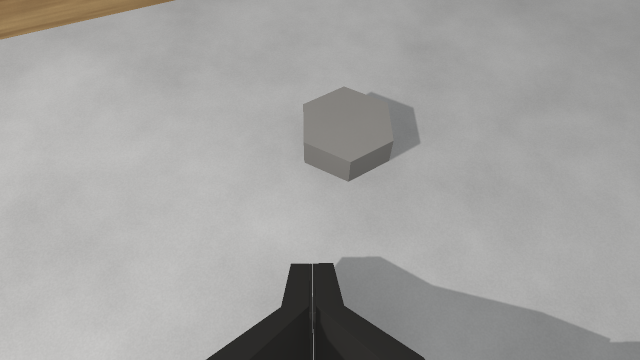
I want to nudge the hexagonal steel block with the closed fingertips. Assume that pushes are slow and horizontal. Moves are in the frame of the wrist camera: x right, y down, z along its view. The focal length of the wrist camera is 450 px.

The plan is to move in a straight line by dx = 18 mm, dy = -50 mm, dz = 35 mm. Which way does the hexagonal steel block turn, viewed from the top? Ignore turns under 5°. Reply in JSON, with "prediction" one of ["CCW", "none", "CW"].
{"prediction": "CCW"}
